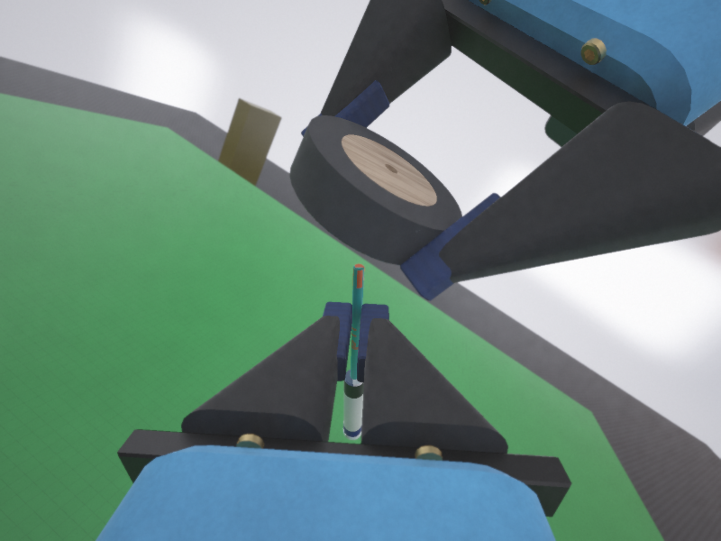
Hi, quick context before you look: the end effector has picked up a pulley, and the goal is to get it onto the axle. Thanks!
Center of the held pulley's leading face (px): [366, 206]
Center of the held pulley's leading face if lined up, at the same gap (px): [361, 208]
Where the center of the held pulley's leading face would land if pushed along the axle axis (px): [363, 264]
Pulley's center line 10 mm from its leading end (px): [383, 180]
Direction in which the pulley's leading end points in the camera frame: [-0.49, 0.65, 0.58]
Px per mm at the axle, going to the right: 2.9
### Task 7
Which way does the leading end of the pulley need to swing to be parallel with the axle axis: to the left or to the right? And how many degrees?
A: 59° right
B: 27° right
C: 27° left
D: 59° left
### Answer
B
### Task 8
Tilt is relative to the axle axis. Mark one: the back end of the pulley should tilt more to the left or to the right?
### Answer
left
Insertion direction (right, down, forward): [-0.04, 0.83, 0.56]
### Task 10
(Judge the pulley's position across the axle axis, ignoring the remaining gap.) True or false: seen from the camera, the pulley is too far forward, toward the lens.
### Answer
False
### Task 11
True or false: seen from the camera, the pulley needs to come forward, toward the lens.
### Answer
True
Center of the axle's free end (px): [358, 266]
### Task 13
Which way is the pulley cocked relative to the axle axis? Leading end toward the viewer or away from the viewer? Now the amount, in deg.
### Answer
Away, 7°
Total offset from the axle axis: 2 mm
